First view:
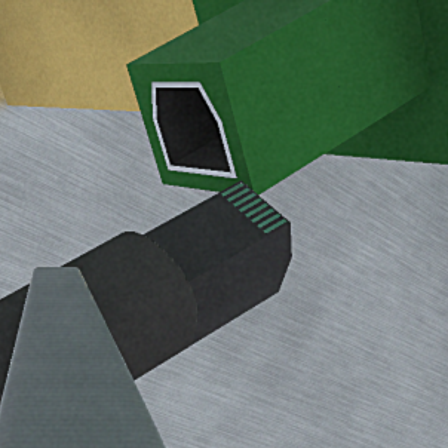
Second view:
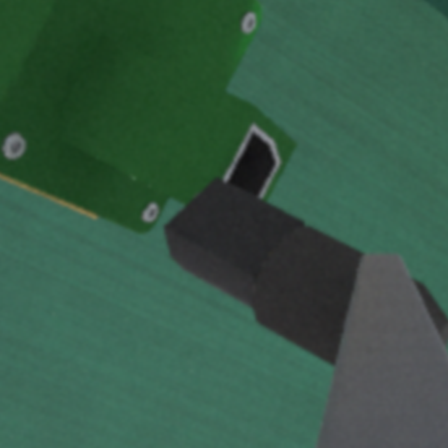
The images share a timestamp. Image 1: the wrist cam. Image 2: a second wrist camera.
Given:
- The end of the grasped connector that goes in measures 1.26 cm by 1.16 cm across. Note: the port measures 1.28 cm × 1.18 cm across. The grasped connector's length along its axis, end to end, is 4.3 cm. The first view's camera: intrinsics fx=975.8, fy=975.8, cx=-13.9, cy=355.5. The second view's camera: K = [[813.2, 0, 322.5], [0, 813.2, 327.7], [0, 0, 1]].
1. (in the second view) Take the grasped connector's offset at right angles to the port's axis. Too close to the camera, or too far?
Too close.
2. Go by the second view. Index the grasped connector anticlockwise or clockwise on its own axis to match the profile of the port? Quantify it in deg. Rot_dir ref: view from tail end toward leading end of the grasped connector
Anticlockwise, 34°
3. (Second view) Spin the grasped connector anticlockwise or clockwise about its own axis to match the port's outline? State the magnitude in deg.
Anticlockwise, 34°
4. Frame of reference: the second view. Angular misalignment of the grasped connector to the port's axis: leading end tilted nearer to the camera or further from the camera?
Nearer
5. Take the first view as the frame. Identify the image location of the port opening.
(188, 128)
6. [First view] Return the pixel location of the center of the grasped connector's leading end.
(256, 231)
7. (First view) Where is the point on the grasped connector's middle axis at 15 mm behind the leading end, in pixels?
(168, 283)
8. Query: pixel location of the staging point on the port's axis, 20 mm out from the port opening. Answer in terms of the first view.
(73, 195)
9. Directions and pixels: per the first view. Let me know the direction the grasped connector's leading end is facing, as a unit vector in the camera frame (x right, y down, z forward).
[0.82, -0.47, 0.32]
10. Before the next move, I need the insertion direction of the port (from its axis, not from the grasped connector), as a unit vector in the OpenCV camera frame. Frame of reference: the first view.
[0.81, -0.50, 0.31]
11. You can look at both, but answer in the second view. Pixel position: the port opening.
(250, 175)
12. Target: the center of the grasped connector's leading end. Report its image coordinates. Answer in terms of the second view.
(194, 226)
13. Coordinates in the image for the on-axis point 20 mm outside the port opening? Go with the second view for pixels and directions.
(345, 223)
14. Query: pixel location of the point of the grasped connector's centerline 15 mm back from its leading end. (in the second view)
(271, 268)
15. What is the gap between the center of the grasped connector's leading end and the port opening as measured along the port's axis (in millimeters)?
3.0 mm
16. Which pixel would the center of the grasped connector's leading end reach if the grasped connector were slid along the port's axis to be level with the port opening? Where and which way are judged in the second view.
(180, 219)
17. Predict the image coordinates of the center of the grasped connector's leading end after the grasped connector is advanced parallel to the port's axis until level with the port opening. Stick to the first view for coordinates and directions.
(273, 221)
